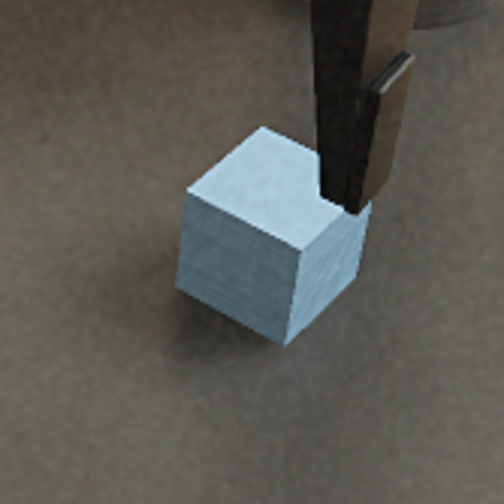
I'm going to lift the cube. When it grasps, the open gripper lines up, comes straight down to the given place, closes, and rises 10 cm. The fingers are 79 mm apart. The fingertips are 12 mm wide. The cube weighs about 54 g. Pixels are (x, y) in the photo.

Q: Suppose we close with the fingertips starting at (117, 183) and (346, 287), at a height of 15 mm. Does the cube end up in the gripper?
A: Yes.
